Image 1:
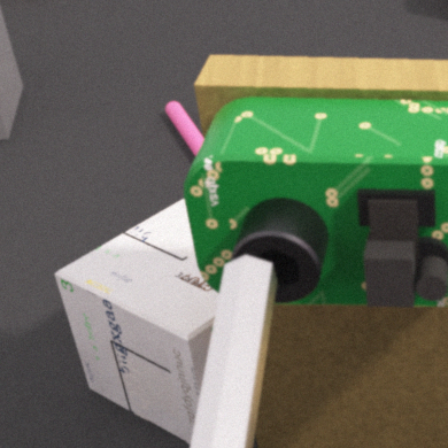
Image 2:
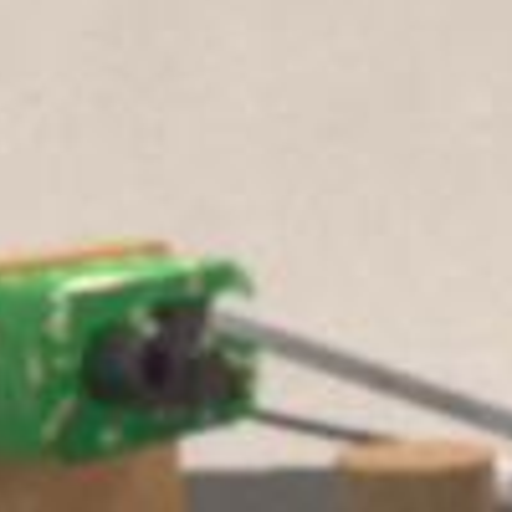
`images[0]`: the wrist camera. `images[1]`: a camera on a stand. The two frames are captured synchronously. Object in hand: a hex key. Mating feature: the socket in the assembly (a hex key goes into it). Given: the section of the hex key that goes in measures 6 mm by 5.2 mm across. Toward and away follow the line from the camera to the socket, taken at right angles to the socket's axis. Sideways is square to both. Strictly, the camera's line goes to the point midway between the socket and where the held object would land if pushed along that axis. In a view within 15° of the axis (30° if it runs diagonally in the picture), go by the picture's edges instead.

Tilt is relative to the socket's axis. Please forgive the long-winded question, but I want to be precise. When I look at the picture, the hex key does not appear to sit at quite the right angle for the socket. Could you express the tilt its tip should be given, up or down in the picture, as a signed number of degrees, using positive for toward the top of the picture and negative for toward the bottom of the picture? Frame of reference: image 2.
-14°
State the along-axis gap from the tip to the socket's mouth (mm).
11
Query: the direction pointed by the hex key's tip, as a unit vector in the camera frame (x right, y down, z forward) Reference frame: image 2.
[-0.85, -0.32, 0.41]
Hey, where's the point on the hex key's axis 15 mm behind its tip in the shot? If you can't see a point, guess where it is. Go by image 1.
(232, 382)
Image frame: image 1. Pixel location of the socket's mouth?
(275, 270)
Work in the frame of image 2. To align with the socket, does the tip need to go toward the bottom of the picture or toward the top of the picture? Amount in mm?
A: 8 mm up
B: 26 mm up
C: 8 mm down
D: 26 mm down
C
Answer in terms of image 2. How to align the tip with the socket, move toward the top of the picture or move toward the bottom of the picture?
down
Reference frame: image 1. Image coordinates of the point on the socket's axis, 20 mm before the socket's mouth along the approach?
(244, 377)
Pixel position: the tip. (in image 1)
(251, 270)
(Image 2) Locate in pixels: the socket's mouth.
(156, 368)
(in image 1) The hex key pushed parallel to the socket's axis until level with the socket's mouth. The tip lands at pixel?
(269, 216)
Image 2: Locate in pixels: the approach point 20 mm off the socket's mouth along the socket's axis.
(277, 376)
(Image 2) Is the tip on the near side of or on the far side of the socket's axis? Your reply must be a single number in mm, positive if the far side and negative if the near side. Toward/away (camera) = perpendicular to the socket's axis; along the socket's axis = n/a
-1
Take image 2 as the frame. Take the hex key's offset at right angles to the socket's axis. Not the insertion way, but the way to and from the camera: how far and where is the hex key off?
1 mm too close to the camera
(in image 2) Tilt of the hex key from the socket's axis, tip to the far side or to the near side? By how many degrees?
4° to the near side
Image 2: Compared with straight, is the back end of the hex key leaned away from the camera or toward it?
Away from the camera
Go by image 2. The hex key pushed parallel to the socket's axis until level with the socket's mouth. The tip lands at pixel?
(153, 308)
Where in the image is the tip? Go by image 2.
(219, 311)
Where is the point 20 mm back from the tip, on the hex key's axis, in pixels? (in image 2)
(345, 356)
